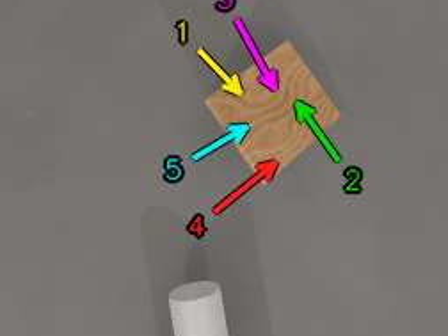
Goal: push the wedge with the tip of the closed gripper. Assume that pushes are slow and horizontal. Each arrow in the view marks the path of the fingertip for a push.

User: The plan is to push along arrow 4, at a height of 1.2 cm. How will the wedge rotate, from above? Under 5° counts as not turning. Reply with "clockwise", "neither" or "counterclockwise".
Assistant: counterclockwise
